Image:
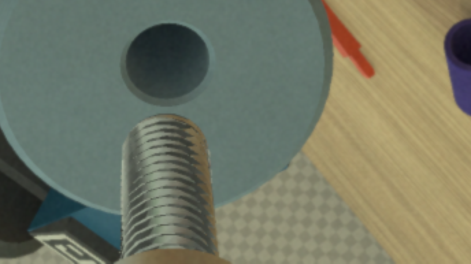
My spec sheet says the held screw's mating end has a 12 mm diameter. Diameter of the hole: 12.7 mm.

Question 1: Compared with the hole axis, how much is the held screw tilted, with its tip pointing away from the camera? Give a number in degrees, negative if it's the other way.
0
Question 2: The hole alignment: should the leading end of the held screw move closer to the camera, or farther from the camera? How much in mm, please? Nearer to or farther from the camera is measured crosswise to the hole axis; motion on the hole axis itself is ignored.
3.1 mm closer
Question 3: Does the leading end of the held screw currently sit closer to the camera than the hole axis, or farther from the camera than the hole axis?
farther
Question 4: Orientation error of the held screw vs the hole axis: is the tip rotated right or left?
right
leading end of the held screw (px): [165, 149]
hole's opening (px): [168, 63]
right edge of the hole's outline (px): [209, 57]
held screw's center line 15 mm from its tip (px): [167, 213]
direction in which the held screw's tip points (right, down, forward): [0.00, -0.32, 0.95]
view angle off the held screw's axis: 31°
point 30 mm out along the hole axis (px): [184, 172]
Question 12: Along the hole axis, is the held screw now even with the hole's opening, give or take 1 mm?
no
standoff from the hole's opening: 18.8 mm
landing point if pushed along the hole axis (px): [157, 84]
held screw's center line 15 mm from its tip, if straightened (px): [174, 212]
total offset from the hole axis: 3.7 mm
